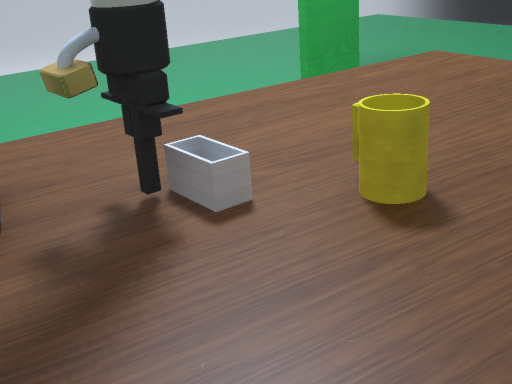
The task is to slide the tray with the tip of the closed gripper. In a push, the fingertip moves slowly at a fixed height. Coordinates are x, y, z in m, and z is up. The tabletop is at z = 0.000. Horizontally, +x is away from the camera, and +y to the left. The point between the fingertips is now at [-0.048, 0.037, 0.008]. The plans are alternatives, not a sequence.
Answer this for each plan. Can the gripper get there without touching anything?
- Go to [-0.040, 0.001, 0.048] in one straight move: No.
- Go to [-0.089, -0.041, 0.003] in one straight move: No.
